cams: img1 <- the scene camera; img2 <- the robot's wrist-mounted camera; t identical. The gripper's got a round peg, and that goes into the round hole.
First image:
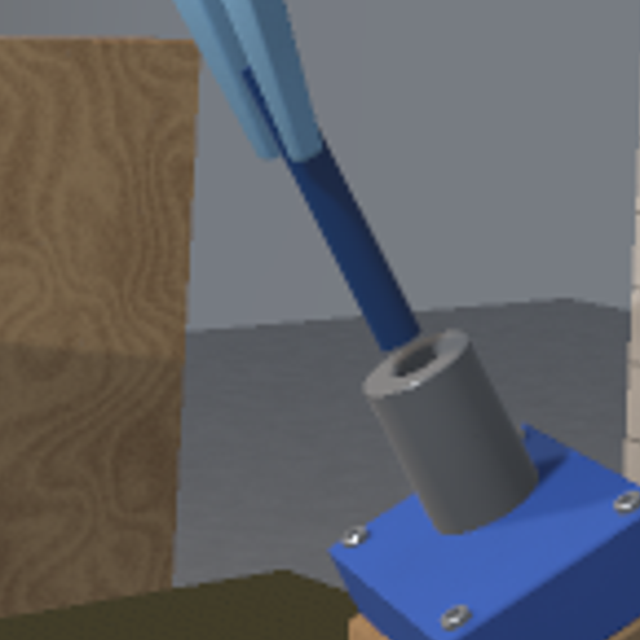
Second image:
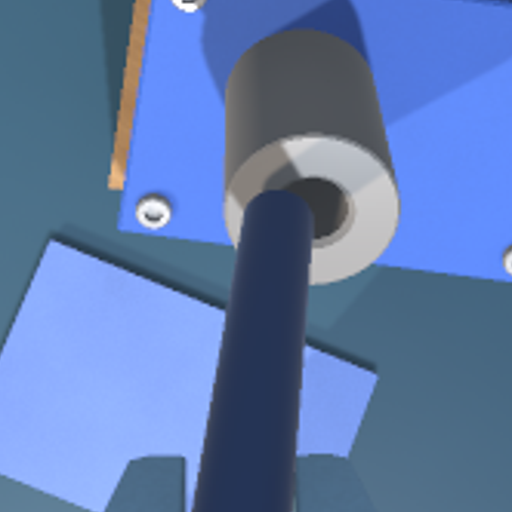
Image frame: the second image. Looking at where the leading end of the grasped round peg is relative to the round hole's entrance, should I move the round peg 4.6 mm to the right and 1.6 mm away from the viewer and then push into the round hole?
Not yet. Swing the round peg's rear end 5.3° to the right and 2.8° away from the viewer, pivoting on its tip. Then make that move, and guide it straight in.
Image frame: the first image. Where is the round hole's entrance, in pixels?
(415, 361)
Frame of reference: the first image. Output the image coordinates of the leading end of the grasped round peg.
(401, 340)
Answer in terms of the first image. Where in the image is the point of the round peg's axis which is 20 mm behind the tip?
(357, 253)
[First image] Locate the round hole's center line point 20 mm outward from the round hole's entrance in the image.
(372, 276)
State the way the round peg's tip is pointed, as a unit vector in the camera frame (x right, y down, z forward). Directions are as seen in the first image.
[0.44, 0.89, 0.04]
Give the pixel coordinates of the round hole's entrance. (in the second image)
(312, 212)
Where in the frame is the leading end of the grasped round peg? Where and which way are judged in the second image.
(278, 220)
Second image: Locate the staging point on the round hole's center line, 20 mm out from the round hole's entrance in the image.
(321, 304)
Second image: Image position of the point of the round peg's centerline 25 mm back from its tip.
(263, 336)
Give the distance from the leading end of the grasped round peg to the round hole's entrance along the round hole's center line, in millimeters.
3.8
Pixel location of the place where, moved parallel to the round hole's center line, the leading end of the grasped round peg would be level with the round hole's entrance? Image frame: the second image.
(277, 205)
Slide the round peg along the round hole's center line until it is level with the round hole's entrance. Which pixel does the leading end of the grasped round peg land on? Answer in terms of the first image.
(409, 356)
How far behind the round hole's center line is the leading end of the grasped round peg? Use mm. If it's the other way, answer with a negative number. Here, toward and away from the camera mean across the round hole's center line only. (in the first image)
4.8
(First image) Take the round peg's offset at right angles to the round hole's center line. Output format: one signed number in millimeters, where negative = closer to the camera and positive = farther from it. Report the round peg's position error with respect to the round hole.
4.8
